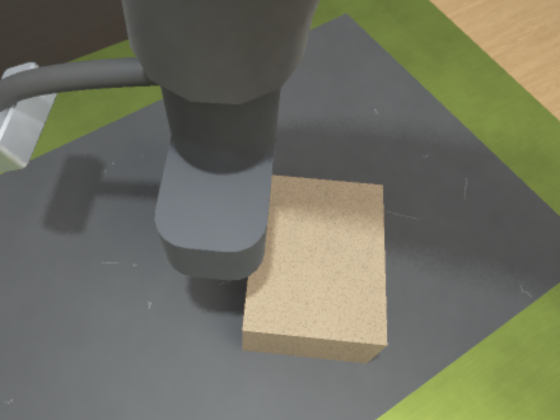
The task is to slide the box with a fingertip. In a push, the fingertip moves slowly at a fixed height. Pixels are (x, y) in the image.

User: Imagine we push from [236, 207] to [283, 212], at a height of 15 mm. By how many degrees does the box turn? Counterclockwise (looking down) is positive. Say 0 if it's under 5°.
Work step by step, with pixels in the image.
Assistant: In the image, it goes mostly right.
The center of mass is at [312, 267]. Projected to the push's height, it's at [310, 274].
The push's line passes above the center of mass.
Pushing right, above the center of mass, turns it clockwise.
Answer: -17
